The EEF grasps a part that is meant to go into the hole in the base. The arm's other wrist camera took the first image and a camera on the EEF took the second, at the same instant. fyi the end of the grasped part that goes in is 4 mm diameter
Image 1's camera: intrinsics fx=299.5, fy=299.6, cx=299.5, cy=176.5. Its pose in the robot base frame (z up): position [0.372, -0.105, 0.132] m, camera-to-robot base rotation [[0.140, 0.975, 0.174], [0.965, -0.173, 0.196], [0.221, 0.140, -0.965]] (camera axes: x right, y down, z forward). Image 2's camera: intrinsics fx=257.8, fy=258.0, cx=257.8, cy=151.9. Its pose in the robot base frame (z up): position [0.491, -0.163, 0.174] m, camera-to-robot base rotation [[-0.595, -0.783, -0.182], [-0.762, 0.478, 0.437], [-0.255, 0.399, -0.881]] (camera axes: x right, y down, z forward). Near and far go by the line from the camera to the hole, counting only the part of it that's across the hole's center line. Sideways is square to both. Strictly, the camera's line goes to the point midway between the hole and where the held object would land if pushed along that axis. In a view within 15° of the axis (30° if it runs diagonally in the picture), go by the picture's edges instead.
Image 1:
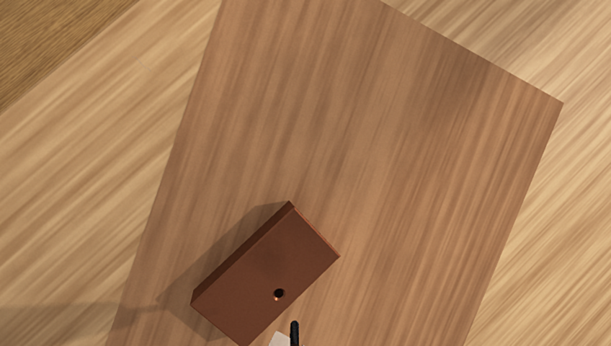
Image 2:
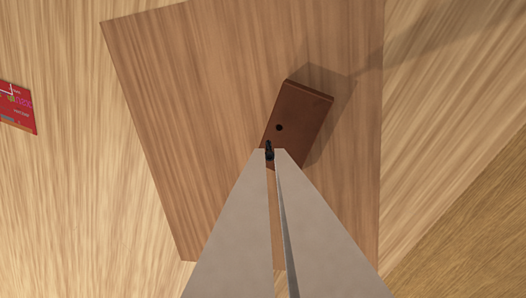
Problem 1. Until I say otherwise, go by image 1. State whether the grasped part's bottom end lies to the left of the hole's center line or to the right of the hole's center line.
Right
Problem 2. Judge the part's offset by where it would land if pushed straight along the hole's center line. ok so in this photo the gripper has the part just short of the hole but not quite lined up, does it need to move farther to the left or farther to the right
farther to the left
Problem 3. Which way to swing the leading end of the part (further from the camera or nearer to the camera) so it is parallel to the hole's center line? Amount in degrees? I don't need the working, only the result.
10.8° nearer
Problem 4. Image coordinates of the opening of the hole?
(279, 294)
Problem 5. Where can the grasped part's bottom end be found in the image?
(294, 324)
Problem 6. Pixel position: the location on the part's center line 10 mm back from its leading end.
(294, 336)
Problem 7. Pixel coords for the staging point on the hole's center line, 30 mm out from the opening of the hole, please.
(289, 329)
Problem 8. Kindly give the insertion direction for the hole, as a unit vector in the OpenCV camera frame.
[-0.22, -0.14, 0.97]
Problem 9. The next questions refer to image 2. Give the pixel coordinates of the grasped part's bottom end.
(268, 142)
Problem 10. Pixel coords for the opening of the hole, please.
(278, 128)
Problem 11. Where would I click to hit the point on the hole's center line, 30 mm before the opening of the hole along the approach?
(270, 142)
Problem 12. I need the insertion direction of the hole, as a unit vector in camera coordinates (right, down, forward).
[0.25, -0.40, 0.88]
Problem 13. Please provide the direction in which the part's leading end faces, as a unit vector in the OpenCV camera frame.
[0.00, -0.42, 0.91]
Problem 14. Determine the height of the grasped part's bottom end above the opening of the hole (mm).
27.1
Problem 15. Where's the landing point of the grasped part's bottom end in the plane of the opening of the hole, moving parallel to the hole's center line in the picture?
(275, 129)
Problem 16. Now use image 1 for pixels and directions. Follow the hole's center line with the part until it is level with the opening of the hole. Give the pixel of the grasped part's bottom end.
(284, 293)
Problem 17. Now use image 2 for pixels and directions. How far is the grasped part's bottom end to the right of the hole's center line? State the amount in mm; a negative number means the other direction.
-1.4
